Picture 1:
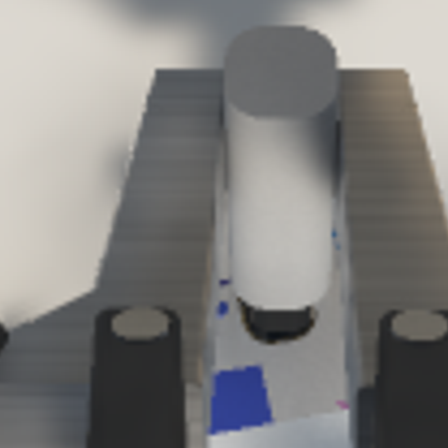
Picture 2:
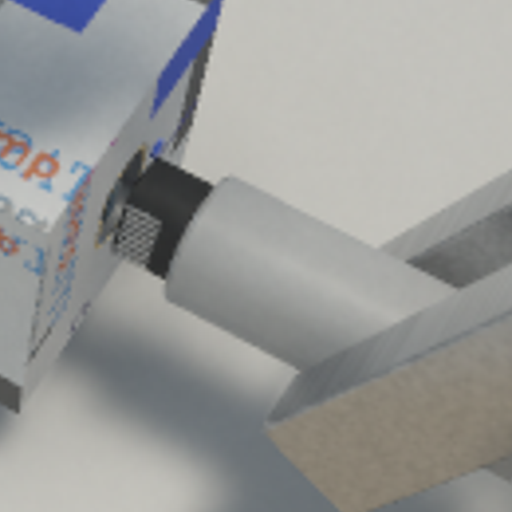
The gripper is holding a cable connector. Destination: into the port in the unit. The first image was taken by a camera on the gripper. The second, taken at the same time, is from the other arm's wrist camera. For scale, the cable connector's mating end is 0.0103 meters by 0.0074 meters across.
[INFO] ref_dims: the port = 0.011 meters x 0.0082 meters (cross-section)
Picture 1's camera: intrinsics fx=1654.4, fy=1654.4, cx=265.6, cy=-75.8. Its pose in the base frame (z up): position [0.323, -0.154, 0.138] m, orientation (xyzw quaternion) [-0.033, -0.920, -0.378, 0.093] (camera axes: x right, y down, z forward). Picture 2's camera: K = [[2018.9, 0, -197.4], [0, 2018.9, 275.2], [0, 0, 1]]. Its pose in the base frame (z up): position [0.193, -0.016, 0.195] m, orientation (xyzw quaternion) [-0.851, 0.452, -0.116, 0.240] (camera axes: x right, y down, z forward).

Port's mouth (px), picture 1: (275, 300)
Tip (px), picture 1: (280, 296)
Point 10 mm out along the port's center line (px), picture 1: (275, 253)
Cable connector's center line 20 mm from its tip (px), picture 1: (280, 199)
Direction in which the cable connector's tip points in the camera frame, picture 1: [0.00, 0.71, 0.70]
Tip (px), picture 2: (133, 204)
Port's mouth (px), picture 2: (120, 197)
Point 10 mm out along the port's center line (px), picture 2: (212, 244)
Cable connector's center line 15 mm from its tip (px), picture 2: (273, 276)
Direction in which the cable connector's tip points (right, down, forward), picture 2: [-0.83, -0.47, 0.30]
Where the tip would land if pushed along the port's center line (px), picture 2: (119, 196)
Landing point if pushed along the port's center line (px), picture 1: (280, 303)
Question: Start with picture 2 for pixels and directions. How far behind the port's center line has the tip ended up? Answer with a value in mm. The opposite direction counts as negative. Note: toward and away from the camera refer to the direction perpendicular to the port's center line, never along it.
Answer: -0.8
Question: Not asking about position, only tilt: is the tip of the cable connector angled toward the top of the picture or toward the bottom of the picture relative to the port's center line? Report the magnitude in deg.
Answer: 0°
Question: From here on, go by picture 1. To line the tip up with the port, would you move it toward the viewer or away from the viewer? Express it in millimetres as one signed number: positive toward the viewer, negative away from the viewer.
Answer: -0.5
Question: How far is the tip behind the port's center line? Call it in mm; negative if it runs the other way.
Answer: -0.5
